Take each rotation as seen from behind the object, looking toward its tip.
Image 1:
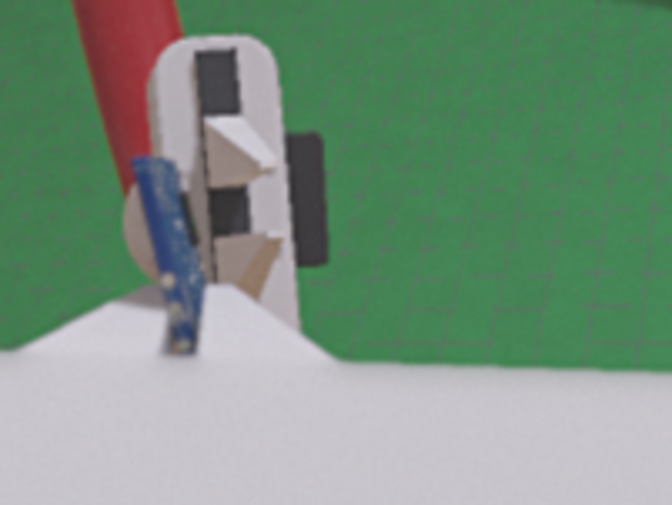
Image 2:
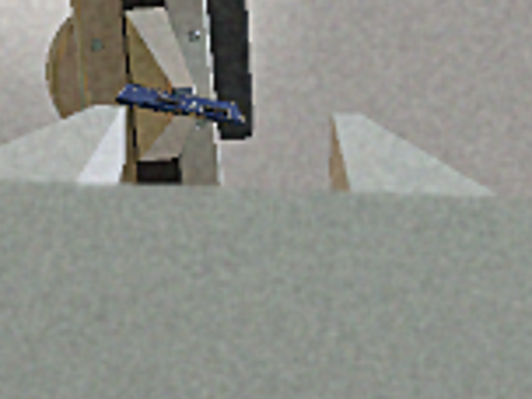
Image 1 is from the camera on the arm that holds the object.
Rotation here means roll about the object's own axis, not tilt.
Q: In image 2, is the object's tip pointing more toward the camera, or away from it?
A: Toward
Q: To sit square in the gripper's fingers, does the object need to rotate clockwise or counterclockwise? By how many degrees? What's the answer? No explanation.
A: Clockwise, 15.7°
